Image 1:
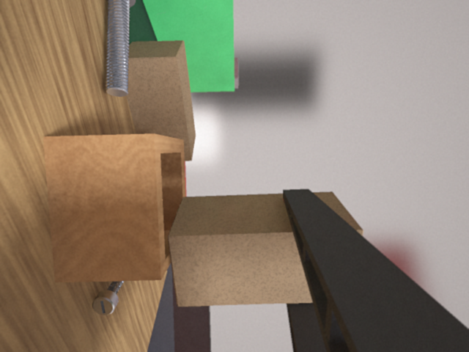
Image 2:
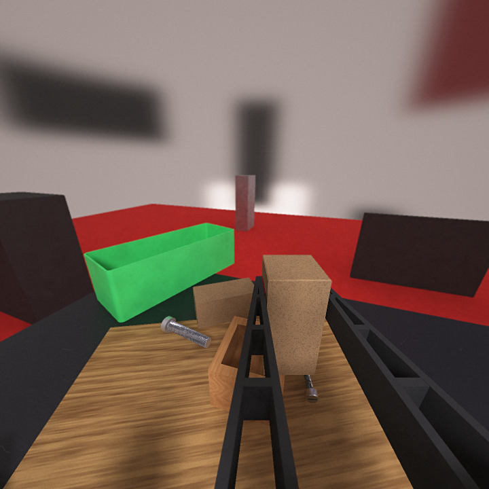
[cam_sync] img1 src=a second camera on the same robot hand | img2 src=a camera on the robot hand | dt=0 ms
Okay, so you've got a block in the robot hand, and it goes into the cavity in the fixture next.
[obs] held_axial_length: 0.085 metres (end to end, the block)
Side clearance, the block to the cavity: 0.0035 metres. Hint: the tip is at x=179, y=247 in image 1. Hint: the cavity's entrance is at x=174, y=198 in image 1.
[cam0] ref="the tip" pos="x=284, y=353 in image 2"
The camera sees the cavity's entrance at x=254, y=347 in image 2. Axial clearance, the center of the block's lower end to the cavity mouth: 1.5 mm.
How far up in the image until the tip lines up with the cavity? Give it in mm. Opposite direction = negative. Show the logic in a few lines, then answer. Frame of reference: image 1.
Tip at x=179, y=247, cavity at x=174, y=198
Gap along the axis ≈ 1.5 mm
Pushed straight in, it lands at x=176, y=247
Its miss has a component of 49.4 px down in the image
Scale that way ≈ 1.96 px/mm
Offset = 49.4 / 1.96 = 25.2 mm
Answer: +25.2

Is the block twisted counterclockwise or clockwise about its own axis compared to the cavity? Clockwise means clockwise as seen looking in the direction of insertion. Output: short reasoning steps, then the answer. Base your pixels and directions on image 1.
Across its tip, its midline runs from x=175, y=215 to x=183, y=276
Matched to the cavity, that would run from x=177, y=211 to x=181, y=282
So it's rolled about 16° counterclockwise
Answer: Counterclockwise

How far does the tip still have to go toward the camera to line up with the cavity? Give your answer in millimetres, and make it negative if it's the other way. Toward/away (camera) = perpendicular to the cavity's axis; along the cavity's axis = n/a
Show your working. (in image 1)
Image 1: tip at x=179, y=247, cavity at x=174, y=198
Image 2: tip at x=284, y=353, cavity at x=254, y=347
Let g be the gap along the axis, d the offset away from image 1's camera, and s the offset downward in image 1
s ≈ 25.3 mm
In image 1 it looks 2.6 mm out along the axis: 0.98 g + 0.21 d - 0.02 s = 2.6
In image 2 it looks -2.3 mm out along the axis: 0.66 g + 0.68 d - 0.33 s = -2.3
Solving: g = 1.6 mm, d = 7.3 mm
Answer: +7.3

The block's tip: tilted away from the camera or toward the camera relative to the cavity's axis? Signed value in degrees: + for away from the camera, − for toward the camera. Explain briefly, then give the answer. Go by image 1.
If it were straight, the block would be seen about 79° from end-on
It's seen about 78° from end-on
Its rear end leans 79 - 78 = 1° toward the camera, so its tip points away from the camera
Answer: +1
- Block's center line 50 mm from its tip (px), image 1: x=275, y=244
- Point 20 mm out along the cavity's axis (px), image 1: x=213, y=197
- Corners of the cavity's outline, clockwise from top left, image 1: x=160, y=153, x=180, y=152, x=184, y=229, x=165, y=259
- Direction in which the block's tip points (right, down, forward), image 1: [-1.00, 0.04, 0.01]
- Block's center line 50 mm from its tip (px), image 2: x=288, y=306
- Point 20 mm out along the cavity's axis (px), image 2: x=255, y=330
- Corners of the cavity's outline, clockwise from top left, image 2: x=237, y=324, x=282, y=334, x=277, y=379, x=220, y=363
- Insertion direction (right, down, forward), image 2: [-0.01, 0.94, 0.35]
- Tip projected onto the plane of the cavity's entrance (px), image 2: x=283, y=354
